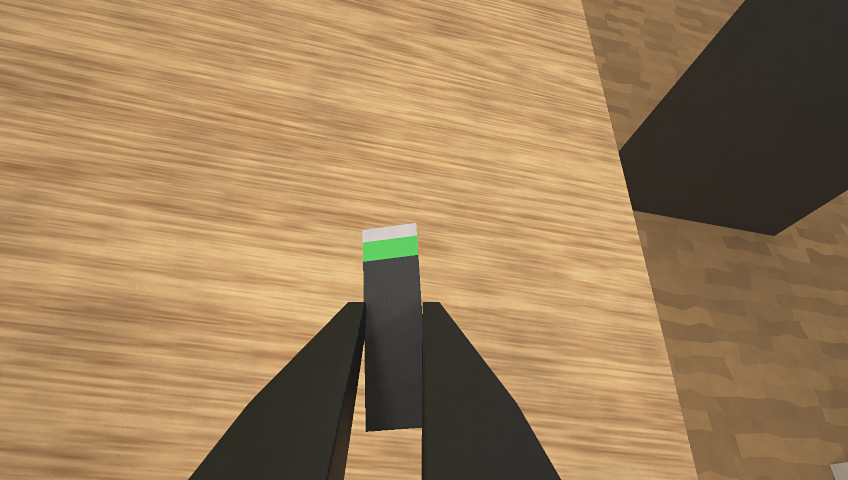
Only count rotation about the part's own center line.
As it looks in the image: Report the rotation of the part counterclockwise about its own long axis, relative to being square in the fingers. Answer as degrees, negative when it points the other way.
10
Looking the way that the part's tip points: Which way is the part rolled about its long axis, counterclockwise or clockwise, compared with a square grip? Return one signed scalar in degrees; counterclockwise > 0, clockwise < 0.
10
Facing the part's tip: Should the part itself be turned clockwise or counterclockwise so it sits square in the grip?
Counterclockwise
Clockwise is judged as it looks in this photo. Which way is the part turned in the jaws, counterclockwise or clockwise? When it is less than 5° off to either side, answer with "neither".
Counterclockwise
